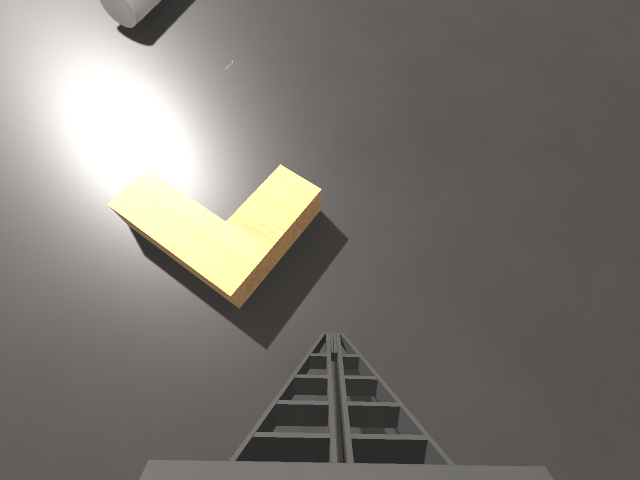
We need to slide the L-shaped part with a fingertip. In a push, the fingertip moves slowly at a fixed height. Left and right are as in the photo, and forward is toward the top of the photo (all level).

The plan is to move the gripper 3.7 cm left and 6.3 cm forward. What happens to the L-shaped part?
It slides, and turns counterclockwise by about 10° (seen from above).

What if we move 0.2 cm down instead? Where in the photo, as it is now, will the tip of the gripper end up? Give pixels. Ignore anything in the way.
[332, 337]
